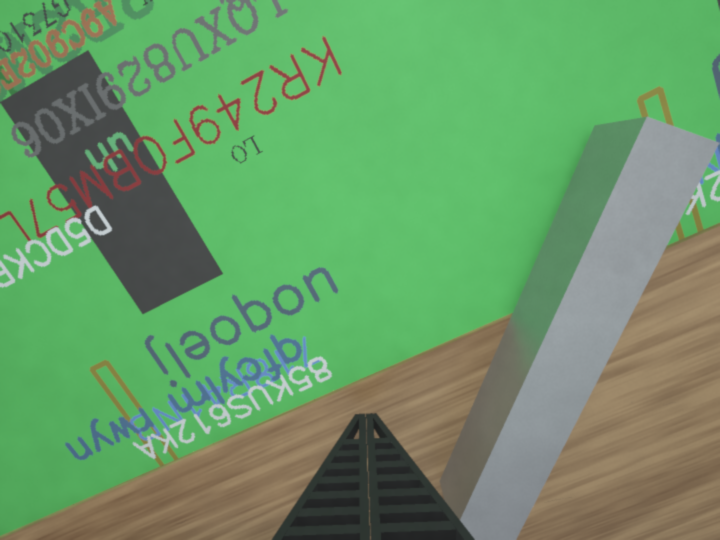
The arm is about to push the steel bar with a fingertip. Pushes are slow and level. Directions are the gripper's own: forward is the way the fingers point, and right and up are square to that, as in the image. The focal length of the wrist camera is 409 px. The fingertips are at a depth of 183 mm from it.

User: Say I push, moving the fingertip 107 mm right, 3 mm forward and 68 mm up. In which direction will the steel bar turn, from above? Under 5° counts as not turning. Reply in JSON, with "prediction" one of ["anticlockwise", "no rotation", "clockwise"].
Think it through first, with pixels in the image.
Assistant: The push goes from [366, 417] to [625, 260].
In the image, it goes mostly right.
The center of mass is at [551, 346]. Projected to the push's height, it's at [543, 339].
The push's line passes above the center of mass.
Pushing right, above the center of mass, turns it clockwise.
Answer: {"prediction": "clockwise"}

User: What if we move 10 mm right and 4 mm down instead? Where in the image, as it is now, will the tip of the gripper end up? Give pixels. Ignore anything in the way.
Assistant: [388, 424]

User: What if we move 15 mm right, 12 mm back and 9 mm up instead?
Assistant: [402, 415]
